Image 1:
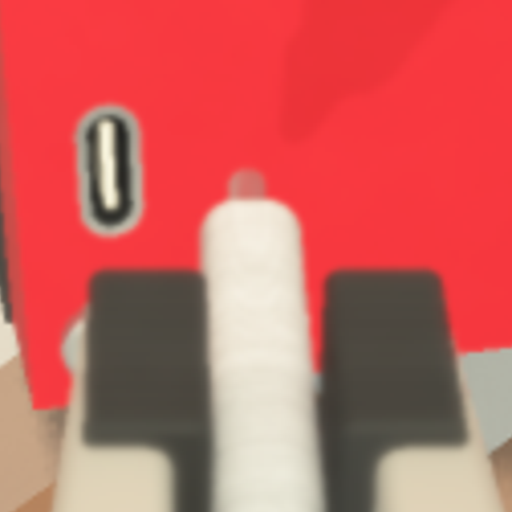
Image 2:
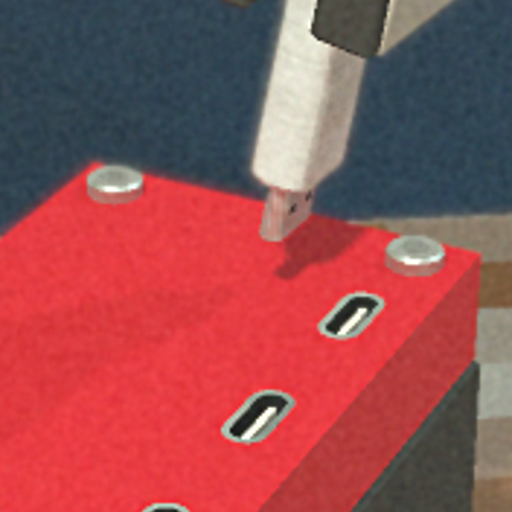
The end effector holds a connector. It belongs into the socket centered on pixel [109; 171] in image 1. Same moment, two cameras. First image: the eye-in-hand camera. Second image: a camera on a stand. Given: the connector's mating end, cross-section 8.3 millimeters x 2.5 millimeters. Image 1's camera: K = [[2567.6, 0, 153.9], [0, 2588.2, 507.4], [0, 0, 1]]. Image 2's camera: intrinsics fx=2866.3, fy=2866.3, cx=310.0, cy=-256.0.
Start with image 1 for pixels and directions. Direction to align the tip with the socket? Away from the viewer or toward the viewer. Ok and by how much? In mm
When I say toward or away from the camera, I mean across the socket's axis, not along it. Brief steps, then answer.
Image 1: tip at (246, 220), socket at (109, 171)
Image 2: tip at (283, 226), socket at (351, 315)
Let g be the gap along the axis, d the offset away from image 1's camera, and s the offset to the right in image 1
s ≈ 7.8 mm
In image 1 it looks 6.2 mm out along the axis: 0.49 g + 0.87 d - 0.04 s = 6.2
In image 2 it looks 8.7 mm out along the axis: 0.88 g + 0.47 d + 0.06 s = 8.7
Solving: g = 7.7 mm, d = 3.2 mm
=> toward, 3.2 mm

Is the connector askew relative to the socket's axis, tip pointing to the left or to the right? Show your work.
Tip at (246, 220)
30 mm back along its center line: (260, 475)
If it were straight, that would be at (345, 465)
The difference has a component of 82.7 px to the left
At about 16.77 px/mm, that's 82.7 / 16.77 = 4.9 mm
Its rear end leans asin(4.9 / 30) = 9° that way, so its tip points to the right
=> right

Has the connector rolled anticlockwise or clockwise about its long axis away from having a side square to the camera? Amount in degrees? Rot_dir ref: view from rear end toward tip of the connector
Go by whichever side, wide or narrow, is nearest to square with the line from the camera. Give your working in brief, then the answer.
Across its tip, its midline runs from (228, 220) to (264, 220)
Square to the camera, that would run from (228, 222) to (264, 219)
So it's rolled about 4° clockwise
=> clockwise, 4°

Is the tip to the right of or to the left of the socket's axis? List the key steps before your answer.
Tip at (246, 220), socket at (109, 171)
Gap along the axis ≈ 7.8 mm
Pushed straight in, it lands at (224, 168)
Its miss has a component of 109.3 px to the right
Scale that way ≈ 14.05 px/mm
Offset = 109.3 / 14.05 = 7.8 mm
=> right
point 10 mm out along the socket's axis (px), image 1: (132, 240)
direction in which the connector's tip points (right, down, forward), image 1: [0.00, -0.59, 0.81]
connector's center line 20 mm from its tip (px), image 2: (321, 55)
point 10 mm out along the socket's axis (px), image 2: (355, 227)
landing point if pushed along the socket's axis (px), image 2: (281, 294)

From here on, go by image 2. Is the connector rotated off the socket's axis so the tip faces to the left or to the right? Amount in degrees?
left, 9°

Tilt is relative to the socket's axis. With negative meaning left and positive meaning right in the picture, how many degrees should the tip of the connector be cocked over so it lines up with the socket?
9°

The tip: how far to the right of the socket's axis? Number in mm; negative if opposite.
-7.3

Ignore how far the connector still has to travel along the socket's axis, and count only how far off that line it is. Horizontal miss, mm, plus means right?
-7.3 mm
